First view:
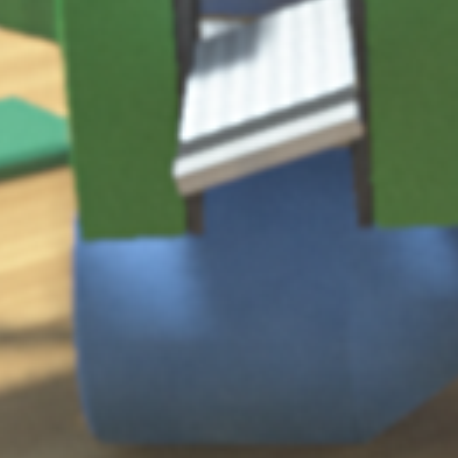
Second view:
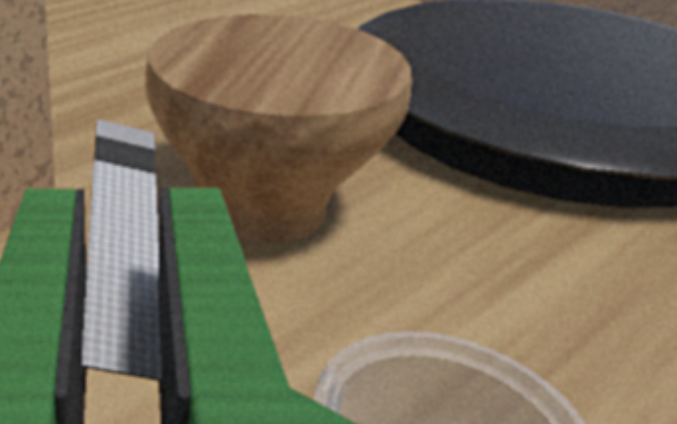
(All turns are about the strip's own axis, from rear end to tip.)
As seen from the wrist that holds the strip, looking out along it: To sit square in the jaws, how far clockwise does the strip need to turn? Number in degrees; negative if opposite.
-16

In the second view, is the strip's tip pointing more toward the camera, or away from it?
Away

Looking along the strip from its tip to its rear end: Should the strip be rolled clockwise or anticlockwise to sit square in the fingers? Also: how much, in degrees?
16° clockwise
